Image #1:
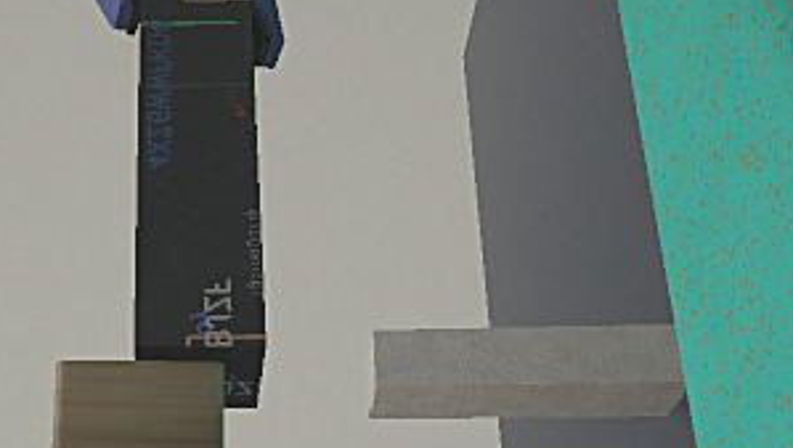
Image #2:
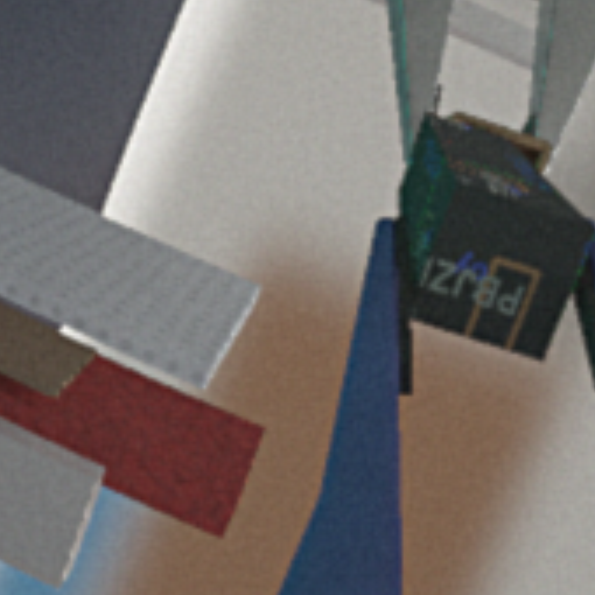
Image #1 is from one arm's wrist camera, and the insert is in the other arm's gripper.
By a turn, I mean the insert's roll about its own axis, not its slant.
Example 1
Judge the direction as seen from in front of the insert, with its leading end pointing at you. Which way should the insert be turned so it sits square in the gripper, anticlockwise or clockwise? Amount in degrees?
19 degrees clockwise
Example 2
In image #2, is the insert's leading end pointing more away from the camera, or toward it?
away
